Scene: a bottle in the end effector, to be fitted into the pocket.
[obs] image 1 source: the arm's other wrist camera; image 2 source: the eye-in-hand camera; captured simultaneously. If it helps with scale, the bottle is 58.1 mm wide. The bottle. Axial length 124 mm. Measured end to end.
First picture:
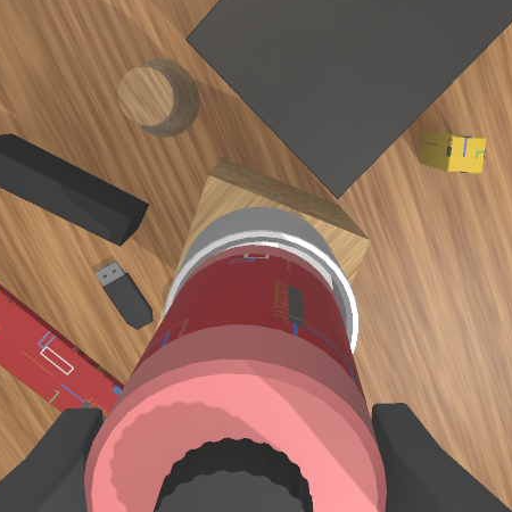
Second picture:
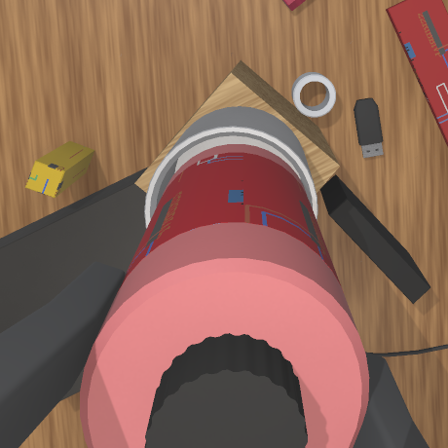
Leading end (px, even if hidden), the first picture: [257, 327]
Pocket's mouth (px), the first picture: [262, 328]
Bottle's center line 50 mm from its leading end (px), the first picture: [251, 382]
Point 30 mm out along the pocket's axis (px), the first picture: [263, 358]
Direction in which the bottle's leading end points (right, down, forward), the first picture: [-0.04, -0.37, 0.93]
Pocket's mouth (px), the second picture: [232, 211]
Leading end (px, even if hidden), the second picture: [235, 215]
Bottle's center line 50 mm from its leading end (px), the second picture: [233, 270]
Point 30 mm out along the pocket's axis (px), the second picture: [227, 239]
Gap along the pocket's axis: 1 mm
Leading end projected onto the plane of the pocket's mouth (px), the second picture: [235, 214]
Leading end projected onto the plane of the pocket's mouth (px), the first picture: [257, 326]
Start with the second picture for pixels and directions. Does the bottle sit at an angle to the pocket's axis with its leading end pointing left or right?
Left
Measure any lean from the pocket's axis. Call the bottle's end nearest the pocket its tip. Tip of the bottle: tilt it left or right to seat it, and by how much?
Right by 2°
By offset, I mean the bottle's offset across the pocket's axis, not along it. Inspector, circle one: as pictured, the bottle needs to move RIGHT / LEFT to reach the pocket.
Left
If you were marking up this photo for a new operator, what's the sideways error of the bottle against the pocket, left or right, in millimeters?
Right, 1 mm
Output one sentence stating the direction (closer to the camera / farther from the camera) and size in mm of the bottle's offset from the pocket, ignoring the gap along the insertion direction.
The bottle is 1 mm farther from the camera.
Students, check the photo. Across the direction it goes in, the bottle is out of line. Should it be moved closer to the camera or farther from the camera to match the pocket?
Closer
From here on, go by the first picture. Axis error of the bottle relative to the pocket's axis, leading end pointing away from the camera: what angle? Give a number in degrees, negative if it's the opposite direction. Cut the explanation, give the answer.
0
